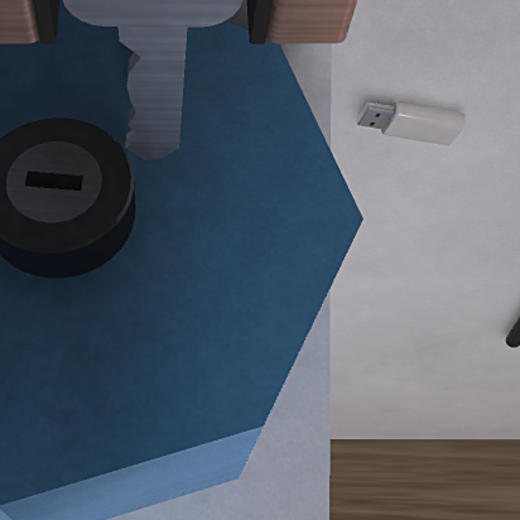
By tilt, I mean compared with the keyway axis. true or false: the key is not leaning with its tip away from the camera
false
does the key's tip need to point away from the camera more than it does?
no
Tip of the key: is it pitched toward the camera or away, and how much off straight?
Away, 2°
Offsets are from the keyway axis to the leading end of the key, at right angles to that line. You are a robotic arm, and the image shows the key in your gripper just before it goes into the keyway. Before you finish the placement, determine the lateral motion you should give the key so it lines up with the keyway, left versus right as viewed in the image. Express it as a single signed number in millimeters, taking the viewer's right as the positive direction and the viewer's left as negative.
-14.4 mm
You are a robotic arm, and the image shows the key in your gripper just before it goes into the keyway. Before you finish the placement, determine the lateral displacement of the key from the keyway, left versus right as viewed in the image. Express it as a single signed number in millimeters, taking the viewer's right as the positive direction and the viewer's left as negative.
+14.4 mm
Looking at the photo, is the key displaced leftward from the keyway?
No
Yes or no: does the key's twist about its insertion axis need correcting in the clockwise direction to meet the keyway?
Yes
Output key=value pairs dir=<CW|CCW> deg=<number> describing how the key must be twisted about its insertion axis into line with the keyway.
dir=CW deg=6
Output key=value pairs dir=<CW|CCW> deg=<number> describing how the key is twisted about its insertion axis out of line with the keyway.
dir=CCW deg=6
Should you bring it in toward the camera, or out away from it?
In toward the camera
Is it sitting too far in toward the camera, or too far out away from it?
Too far out away from it
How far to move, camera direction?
2.1 mm toward the camera.
